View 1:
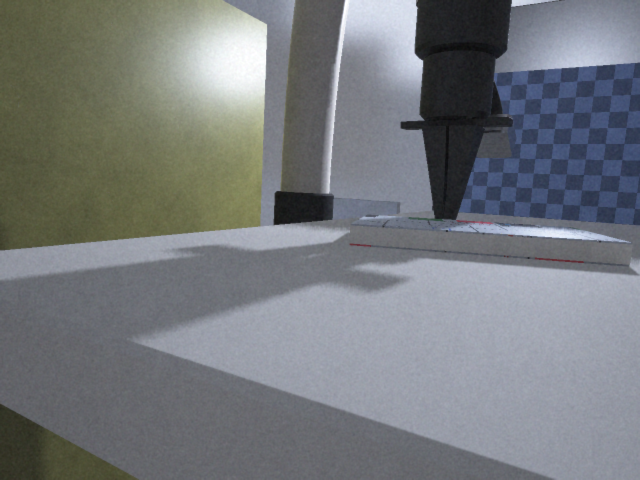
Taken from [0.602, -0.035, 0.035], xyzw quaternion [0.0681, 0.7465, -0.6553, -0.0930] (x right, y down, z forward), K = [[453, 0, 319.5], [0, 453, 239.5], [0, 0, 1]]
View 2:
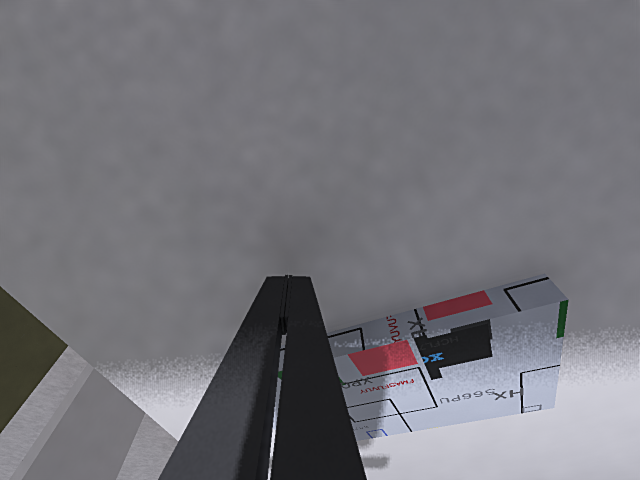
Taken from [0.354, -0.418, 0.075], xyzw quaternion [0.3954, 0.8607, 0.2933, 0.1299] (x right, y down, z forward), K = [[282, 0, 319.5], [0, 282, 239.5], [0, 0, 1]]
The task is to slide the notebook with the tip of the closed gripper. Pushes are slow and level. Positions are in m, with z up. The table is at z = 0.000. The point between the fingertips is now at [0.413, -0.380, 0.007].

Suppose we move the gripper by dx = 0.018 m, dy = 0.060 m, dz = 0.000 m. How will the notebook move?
It slides along with almost no turn.

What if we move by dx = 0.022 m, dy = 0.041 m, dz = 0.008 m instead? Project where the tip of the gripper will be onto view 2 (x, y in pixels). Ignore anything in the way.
[335, 370]

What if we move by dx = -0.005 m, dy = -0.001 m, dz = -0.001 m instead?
[296, 271]
